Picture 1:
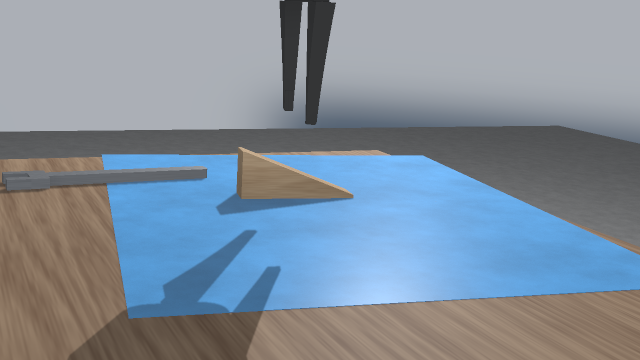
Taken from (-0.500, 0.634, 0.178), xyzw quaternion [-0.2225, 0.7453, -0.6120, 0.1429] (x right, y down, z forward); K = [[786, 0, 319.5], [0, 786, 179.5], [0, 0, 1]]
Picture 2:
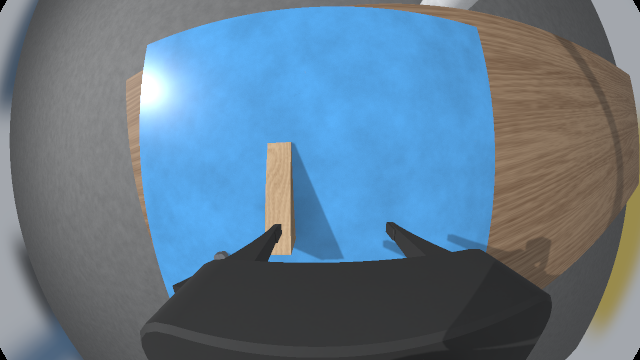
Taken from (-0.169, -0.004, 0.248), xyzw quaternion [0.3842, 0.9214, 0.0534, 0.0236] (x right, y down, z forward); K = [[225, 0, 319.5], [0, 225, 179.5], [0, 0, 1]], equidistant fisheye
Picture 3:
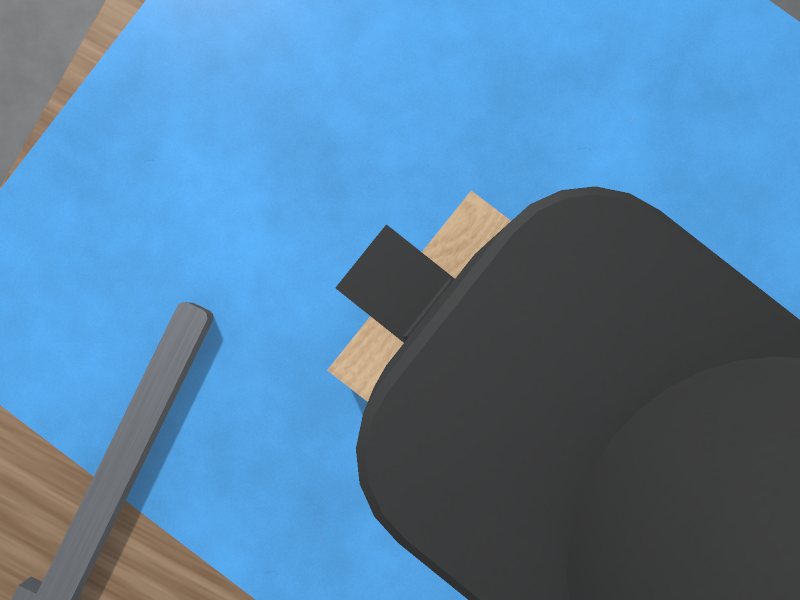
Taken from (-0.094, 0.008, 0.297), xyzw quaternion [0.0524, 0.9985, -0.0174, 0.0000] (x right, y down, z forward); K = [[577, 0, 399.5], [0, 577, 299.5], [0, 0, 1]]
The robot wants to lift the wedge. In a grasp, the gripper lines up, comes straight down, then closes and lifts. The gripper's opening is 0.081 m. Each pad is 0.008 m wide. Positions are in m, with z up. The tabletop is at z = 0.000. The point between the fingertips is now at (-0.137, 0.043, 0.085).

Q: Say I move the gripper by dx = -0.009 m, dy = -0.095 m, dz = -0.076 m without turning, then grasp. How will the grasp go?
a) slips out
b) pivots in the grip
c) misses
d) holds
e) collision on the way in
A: c
